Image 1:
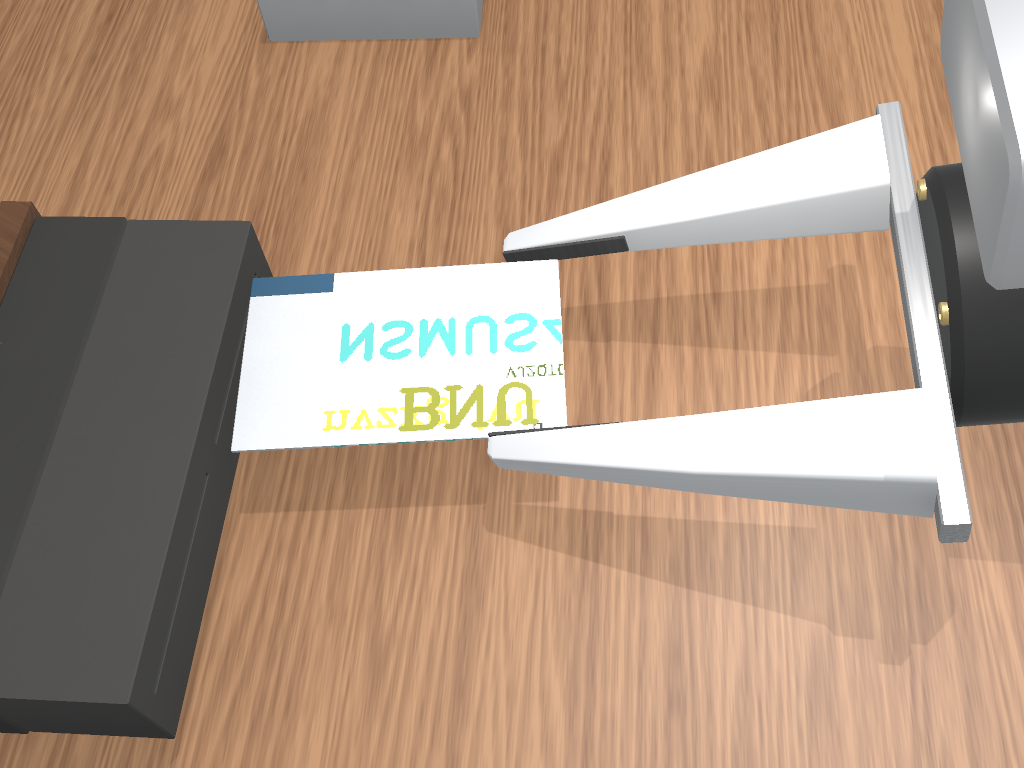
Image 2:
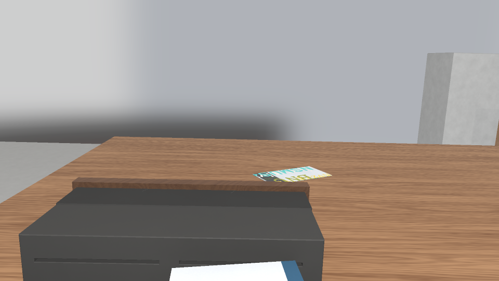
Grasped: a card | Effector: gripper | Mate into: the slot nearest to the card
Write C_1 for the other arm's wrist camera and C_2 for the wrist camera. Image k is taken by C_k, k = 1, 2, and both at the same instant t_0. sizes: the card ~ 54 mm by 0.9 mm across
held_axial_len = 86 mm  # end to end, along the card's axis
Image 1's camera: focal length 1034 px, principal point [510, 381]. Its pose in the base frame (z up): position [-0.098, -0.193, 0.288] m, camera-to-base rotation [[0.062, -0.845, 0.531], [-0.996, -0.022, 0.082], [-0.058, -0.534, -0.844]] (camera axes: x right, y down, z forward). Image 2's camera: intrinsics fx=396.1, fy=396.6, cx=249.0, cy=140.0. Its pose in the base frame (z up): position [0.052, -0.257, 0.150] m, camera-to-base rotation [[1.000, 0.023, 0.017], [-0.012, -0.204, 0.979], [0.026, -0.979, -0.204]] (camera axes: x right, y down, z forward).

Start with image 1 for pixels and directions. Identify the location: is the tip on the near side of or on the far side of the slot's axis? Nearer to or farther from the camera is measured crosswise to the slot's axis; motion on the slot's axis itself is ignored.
near side
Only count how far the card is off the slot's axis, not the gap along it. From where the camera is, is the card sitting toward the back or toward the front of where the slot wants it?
front
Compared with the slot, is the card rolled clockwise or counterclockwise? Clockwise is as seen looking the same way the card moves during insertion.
counterclockwise
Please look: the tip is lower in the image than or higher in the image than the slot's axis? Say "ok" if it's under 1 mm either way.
lower
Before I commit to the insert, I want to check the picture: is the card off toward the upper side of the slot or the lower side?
It's off toward the lower side in the picture.
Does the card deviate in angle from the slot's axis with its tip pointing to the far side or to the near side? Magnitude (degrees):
near side, 2°
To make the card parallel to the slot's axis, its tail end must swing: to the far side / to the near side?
near side
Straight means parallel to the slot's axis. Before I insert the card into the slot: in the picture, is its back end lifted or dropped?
Lifted
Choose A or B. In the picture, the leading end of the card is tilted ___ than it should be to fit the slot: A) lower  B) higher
A
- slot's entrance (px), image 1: [236, 353]
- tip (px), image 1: [242, 361]
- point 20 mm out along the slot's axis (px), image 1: [309, 355]
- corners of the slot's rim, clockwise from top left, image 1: [255, 273], [256, 277], [216, 441], [214, 438]
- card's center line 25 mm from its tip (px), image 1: [334, 356]
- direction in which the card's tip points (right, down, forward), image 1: [-1.00, 0.06, 0.05]
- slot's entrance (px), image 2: [241, 263]
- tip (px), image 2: [234, 264]
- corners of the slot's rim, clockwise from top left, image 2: [180, 260], [301, 263], [300, 266], [180, 264]
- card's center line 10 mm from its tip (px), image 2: [235, 276]
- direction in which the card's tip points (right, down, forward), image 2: [-0.09, -0.19, 0.98]
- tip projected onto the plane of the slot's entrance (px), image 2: [234, 262]
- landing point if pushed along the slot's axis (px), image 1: [233, 361]
